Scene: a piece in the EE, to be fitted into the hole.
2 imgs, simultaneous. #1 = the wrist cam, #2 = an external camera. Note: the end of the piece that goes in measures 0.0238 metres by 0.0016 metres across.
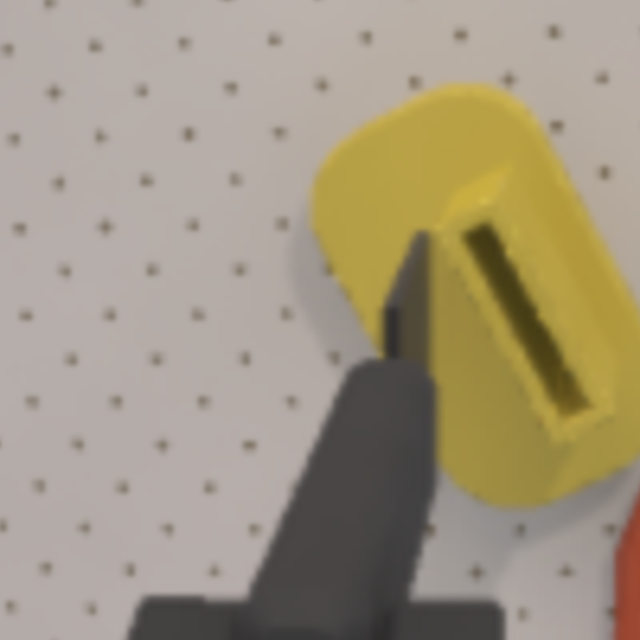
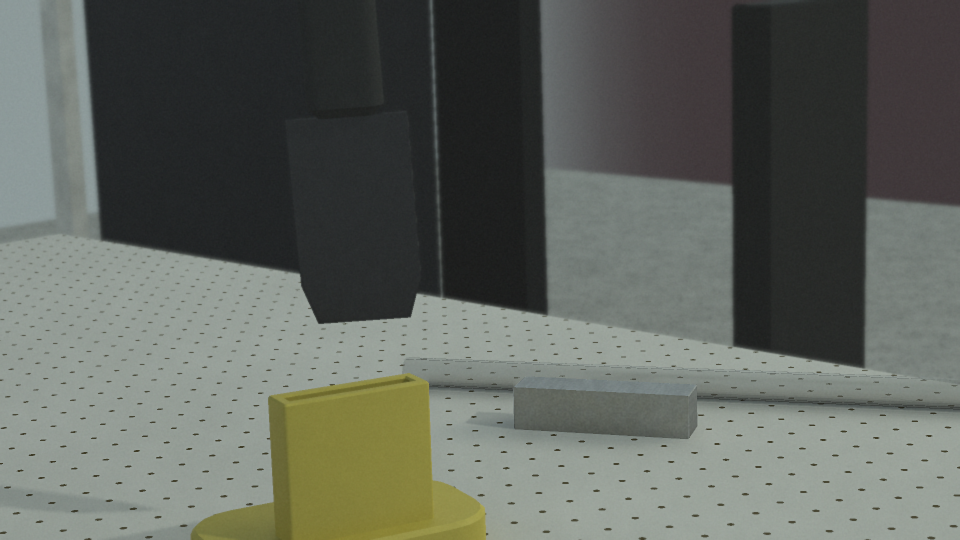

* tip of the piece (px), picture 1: [428, 318]
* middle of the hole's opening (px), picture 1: [525, 323]
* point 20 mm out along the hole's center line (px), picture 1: [516, 362]
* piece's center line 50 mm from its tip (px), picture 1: [381, 459]
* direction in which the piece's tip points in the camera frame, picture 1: [0.08, -0.19, 0.98]
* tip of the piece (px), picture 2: [364, 320]
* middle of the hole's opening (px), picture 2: [349, 388]
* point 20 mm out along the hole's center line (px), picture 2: [344, 287]
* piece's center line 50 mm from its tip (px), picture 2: [342, 69]
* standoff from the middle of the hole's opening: 11.1 mm
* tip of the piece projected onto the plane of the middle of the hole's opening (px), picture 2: [367, 374]
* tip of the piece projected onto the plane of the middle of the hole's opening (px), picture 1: [438, 298]

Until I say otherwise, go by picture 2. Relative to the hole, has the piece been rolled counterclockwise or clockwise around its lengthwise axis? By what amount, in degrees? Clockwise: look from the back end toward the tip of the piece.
clockwise, 28.8°

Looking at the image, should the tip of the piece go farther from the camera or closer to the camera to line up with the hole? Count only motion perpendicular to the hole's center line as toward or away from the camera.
closer

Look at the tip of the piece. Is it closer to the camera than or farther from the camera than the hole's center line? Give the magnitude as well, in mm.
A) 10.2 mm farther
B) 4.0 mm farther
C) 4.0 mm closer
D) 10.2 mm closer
A

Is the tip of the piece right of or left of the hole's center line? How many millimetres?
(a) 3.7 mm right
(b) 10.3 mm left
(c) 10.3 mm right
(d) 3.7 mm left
a

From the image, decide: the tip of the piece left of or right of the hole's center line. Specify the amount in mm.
right, 3.7 mm

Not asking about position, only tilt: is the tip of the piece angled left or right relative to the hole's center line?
right

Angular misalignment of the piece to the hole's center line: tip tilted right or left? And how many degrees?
right, 2.5°

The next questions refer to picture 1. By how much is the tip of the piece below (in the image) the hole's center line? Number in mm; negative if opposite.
-2.8

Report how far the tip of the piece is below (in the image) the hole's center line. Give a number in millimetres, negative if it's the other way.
-2.8
